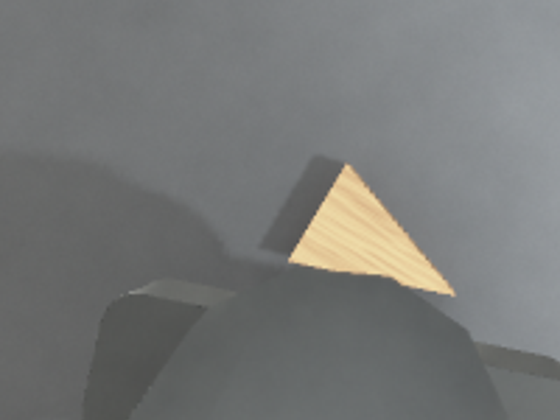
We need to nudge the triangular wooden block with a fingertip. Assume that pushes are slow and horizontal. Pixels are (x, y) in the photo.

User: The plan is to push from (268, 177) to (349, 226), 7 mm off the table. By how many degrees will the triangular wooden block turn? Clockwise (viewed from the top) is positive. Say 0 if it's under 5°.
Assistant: 0

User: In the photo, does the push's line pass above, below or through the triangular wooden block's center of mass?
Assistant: Through it

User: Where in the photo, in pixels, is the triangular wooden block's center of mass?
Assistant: (364, 238)

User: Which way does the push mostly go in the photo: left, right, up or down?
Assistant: right
